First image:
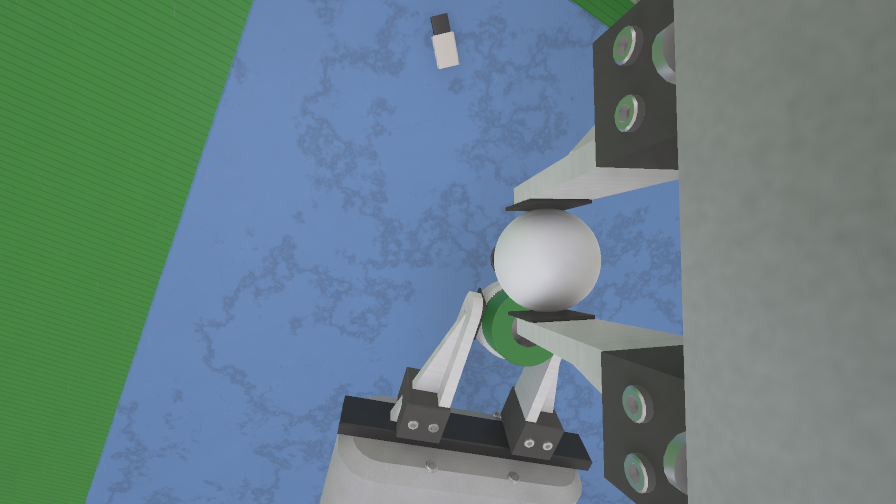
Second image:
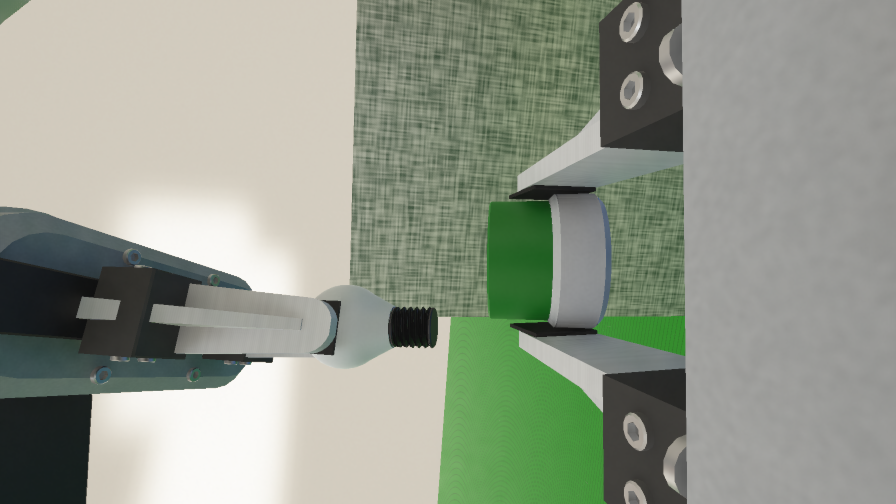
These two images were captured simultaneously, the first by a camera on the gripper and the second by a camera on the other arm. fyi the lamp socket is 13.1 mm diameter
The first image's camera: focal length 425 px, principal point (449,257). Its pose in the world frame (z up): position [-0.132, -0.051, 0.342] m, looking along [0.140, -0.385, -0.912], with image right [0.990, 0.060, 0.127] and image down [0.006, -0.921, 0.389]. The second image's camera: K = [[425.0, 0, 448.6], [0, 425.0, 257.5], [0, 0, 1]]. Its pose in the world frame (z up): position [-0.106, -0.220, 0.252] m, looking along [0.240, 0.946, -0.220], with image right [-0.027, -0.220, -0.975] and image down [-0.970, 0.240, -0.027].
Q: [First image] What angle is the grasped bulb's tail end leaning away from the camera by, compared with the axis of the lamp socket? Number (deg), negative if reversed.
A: -1
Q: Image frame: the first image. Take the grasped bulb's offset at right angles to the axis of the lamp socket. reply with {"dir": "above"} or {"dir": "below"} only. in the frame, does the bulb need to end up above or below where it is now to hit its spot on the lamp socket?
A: {"dir": "below"}
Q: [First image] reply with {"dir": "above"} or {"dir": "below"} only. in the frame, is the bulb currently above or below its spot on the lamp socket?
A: {"dir": "above"}
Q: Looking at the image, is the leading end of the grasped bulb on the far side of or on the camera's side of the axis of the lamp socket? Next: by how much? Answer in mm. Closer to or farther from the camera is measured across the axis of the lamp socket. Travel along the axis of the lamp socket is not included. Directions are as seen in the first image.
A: Camera's side, 21.6 mm
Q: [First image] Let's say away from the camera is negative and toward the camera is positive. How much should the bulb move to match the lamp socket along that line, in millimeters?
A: -21.6 mm
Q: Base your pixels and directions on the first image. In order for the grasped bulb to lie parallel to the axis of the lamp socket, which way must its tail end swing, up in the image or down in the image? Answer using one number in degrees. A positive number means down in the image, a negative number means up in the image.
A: 1
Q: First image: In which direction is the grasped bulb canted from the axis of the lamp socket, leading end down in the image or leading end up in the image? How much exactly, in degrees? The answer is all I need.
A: Down, 1°
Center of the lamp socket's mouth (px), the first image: (529,328)
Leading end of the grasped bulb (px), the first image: (508,258)
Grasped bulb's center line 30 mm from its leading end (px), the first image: (552,260)
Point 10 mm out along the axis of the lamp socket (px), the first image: (541,334)
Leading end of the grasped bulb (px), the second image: (434,327)
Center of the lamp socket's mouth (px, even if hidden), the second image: (489,260)
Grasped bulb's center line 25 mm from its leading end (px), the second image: (352,326)
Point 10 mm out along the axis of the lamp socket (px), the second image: (447,259)
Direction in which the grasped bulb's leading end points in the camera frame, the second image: [0.99, -0.01, -0.16]
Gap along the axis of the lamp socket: 16.6 mm
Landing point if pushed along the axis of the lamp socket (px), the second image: (492,329)
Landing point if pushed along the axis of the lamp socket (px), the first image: (491,256)
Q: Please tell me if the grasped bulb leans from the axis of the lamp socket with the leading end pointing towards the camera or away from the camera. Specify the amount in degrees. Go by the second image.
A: Towards, 2°
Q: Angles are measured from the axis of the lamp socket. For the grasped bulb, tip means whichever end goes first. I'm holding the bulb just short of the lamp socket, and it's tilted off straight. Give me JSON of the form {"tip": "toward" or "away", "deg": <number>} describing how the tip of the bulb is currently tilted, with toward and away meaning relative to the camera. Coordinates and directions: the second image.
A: {"tip": "toward", "deg": 2}
